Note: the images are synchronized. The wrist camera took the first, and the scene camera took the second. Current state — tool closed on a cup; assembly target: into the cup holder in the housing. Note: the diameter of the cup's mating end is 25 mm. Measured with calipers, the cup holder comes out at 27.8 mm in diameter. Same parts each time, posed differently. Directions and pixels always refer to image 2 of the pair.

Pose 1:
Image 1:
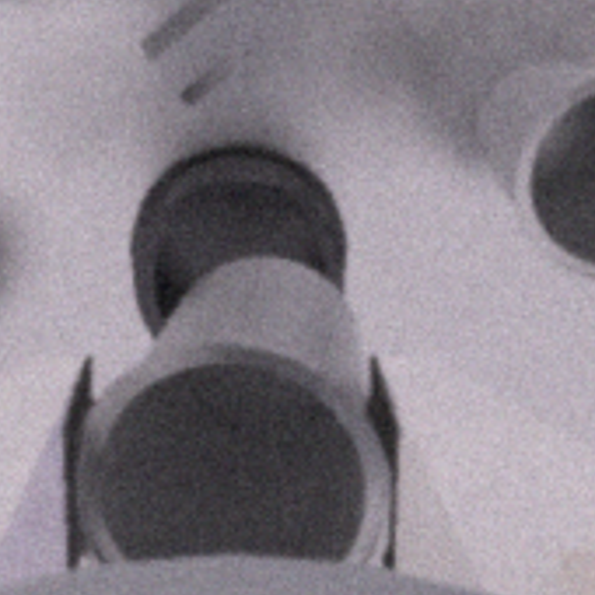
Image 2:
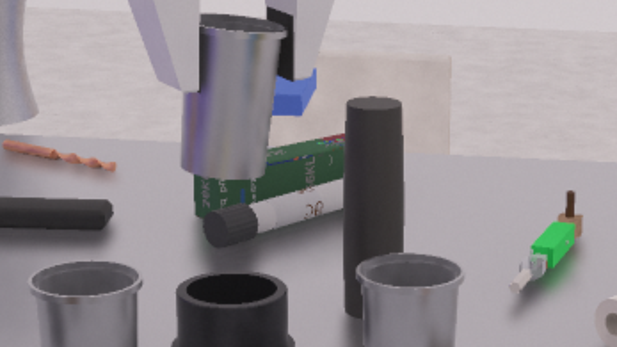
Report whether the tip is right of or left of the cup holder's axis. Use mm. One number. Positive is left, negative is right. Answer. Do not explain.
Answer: 1.8
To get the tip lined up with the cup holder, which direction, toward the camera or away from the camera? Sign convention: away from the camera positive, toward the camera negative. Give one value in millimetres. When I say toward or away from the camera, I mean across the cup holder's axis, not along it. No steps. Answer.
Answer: 3.3
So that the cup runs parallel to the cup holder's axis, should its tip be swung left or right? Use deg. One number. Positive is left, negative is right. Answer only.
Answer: -6
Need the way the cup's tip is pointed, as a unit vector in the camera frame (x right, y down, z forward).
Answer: [-0.13, 0.95, 0.30]

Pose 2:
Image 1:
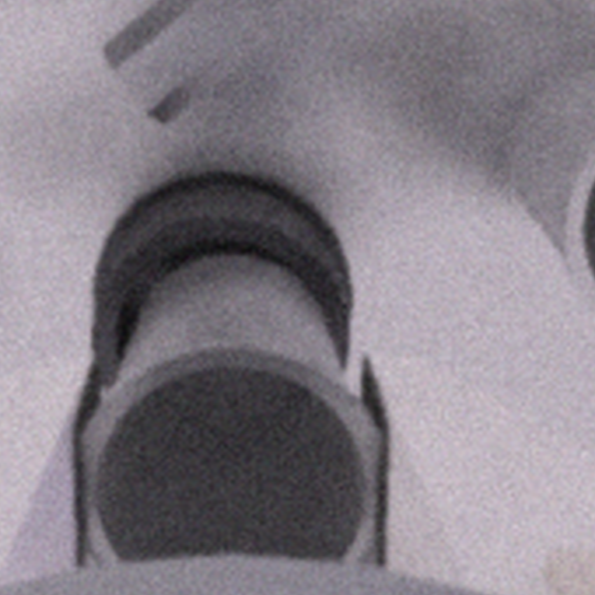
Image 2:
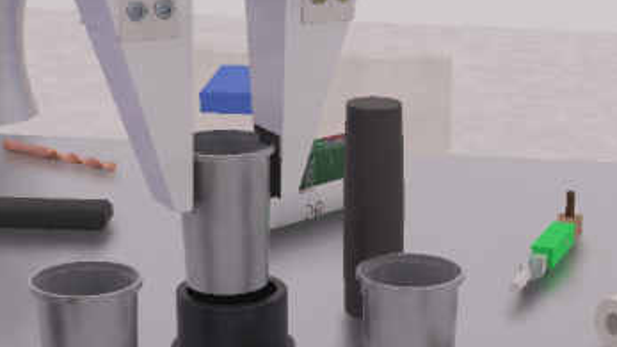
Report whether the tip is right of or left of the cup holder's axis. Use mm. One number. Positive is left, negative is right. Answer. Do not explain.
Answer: 1.1
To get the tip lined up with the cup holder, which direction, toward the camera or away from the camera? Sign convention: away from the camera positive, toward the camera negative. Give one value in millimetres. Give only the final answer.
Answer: 0.8
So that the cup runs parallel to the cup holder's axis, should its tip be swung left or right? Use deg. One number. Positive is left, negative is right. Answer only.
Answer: 0
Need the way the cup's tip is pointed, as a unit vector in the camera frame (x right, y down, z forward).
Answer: [-0.03, 0.94, 0.35]

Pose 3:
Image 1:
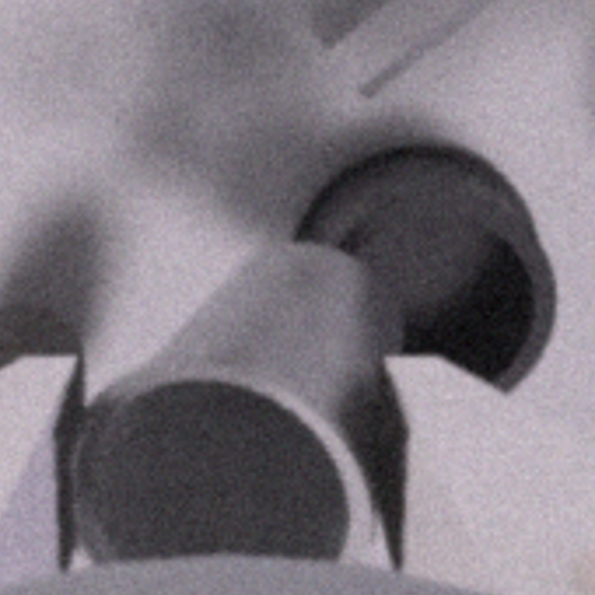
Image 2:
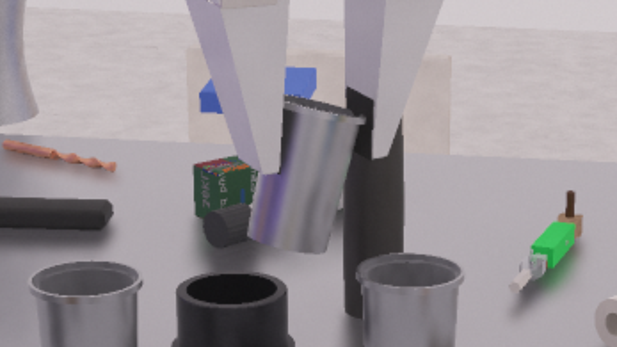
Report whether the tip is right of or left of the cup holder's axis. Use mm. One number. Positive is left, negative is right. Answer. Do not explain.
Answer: -17.1
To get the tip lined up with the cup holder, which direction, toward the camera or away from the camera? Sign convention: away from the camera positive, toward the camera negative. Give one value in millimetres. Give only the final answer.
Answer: -6.9
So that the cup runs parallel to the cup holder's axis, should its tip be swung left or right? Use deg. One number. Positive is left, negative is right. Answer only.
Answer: -13
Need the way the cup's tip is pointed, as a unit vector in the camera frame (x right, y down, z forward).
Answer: [-0.24, 0.95, 0.18]

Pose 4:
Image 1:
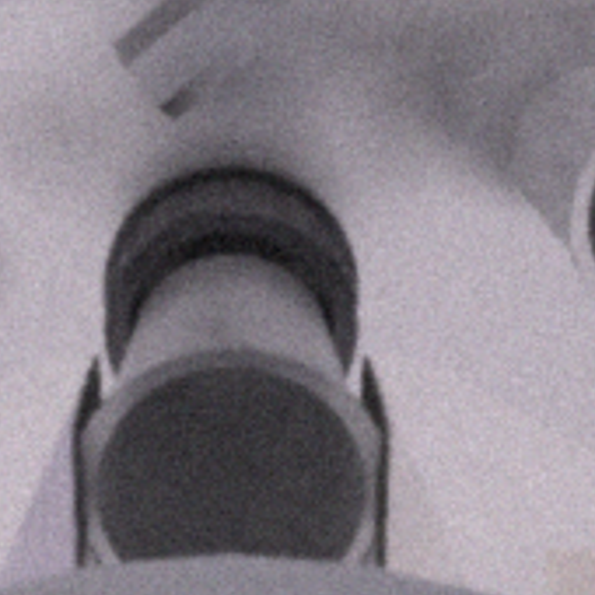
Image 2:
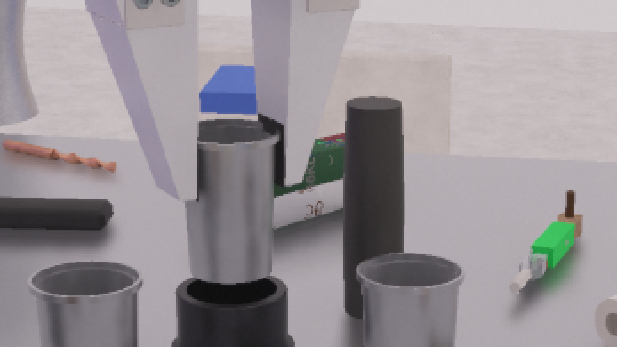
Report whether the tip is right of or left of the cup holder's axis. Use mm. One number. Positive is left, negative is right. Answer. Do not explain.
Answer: 0.0
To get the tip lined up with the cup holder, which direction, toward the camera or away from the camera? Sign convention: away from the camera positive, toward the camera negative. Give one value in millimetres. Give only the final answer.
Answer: 0.0
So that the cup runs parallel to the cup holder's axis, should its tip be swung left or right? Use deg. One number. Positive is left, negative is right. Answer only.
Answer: 0
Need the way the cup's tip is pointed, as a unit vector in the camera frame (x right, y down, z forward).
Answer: [-0.03, 0.94, 0.35]

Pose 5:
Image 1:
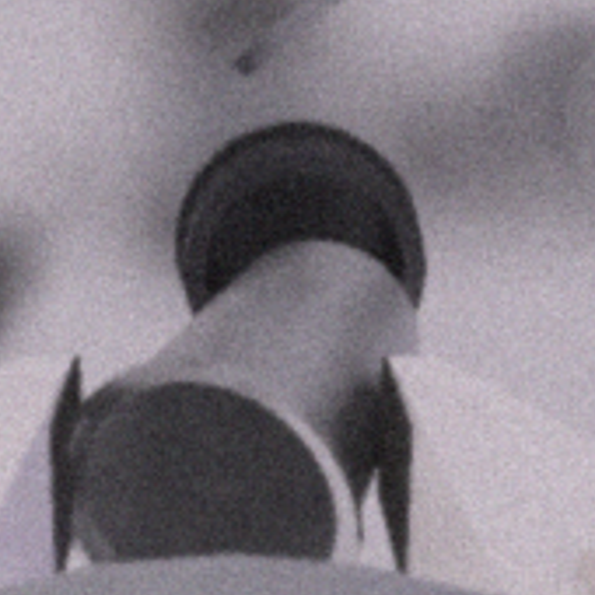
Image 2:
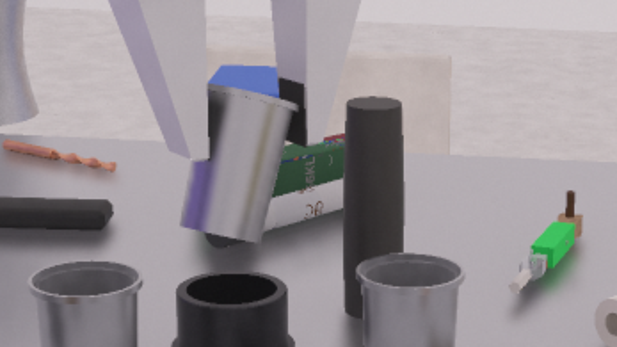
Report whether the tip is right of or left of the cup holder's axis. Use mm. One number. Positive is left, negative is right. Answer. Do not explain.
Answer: 3.2
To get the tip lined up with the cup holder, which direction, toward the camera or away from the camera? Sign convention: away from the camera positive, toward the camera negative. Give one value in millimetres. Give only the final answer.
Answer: -3.6
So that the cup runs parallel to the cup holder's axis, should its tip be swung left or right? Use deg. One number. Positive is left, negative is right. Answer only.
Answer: -13
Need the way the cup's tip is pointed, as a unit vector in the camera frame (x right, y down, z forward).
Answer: [-0.21, 0.98, 0.02]
